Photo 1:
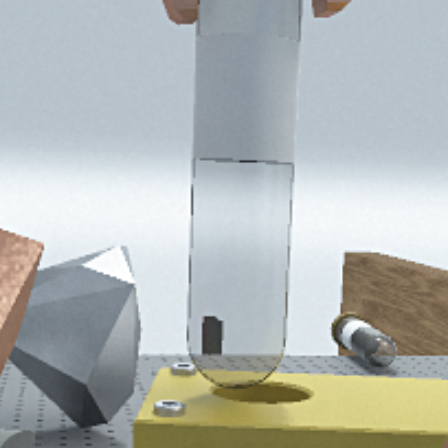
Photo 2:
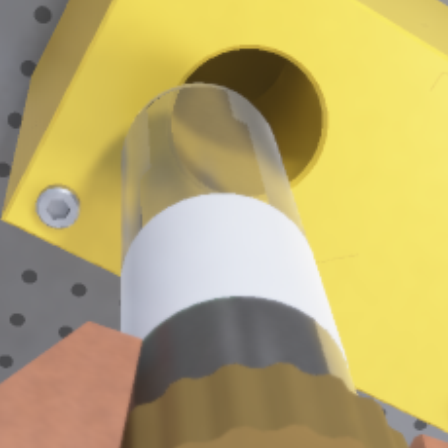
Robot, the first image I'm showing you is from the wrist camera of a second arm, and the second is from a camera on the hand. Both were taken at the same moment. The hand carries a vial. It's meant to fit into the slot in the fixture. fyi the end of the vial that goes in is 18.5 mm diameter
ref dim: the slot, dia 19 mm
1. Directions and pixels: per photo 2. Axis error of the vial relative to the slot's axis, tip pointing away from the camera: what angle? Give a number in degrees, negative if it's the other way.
0
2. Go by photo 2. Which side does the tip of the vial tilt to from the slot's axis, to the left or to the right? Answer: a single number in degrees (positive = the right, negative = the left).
0
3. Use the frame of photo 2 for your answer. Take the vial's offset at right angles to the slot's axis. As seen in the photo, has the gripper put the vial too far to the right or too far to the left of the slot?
It has put it too far to the left.
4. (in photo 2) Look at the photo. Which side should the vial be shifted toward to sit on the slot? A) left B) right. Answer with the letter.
B
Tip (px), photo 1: [234, 387]
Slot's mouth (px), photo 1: [261, 391]
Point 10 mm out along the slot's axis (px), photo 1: [263, 340]
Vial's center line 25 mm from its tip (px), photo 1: [239, 253]
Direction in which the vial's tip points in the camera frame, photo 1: [-0.04, 0.99, 0.16]
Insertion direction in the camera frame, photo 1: [-0.04, 0.99, 0.16]
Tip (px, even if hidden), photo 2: [196, 138]
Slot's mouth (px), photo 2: [247, 126]
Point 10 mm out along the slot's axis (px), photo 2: [255, 154]
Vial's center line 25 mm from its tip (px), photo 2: [208, 217]
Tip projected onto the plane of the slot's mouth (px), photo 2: [195, 134]
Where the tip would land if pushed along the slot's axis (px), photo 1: [234, 394]
